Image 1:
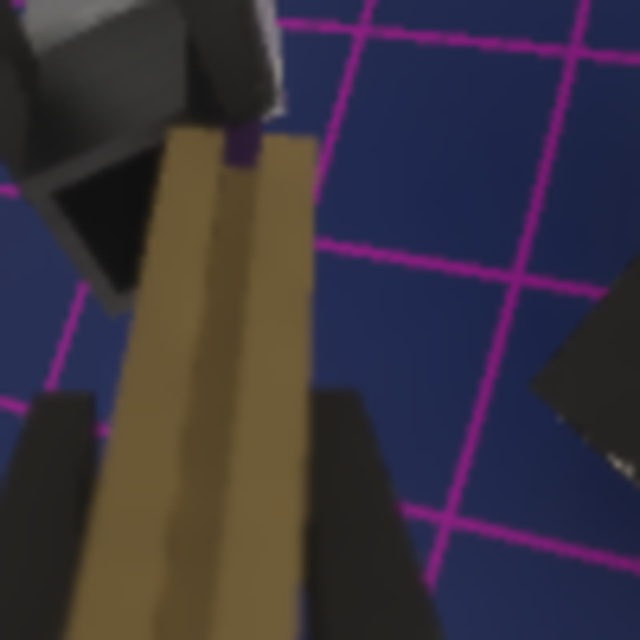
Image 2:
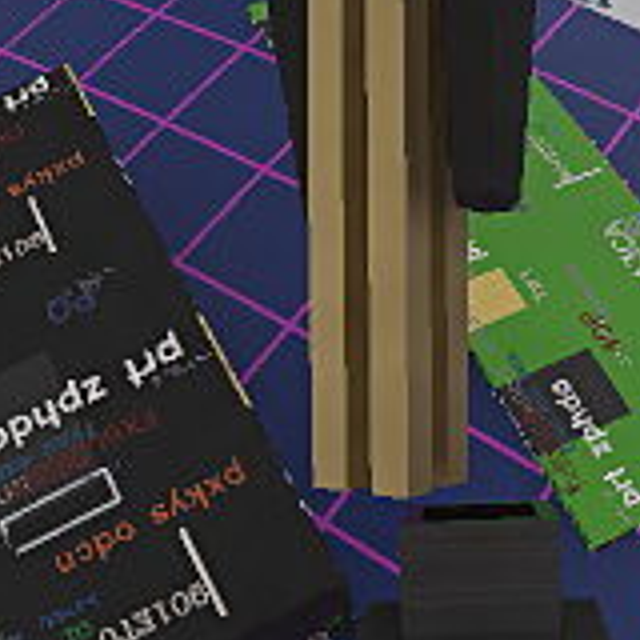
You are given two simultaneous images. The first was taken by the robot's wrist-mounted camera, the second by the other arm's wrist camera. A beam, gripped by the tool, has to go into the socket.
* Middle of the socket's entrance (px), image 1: [145, 218]
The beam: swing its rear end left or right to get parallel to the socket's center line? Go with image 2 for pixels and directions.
Left
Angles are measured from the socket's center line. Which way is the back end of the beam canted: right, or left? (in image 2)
It's canted right.
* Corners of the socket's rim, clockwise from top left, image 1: [48, 192], [175, 135], [241, 243], [118, 295]
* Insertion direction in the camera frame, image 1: [0.09, -0.55, 0.83]
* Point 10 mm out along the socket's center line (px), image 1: [141, 299]
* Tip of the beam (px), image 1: [239, 196]
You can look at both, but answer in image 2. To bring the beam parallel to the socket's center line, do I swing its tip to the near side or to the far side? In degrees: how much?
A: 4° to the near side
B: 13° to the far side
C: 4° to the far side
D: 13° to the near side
A
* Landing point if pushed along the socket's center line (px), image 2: [393, 514]
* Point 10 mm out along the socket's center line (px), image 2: [473, 400]
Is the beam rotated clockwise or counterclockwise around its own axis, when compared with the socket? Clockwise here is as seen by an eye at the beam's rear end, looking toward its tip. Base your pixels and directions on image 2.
Clockwise
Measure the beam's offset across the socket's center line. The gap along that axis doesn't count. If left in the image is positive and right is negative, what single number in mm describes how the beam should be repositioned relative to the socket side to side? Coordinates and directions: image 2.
-7.6 mm
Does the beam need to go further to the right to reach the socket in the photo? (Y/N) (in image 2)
Y
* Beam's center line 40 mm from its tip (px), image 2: [387, 38]
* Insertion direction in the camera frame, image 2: [0.05, 0.99, 0.12]
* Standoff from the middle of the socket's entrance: 0.28 cm
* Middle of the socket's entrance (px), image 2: [478, 511]
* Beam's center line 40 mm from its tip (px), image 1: [191, 596]
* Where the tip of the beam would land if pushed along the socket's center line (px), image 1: [238, 174]
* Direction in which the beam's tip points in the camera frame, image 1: [0.17, -0.51, 0.84]
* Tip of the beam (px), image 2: [391, 483]
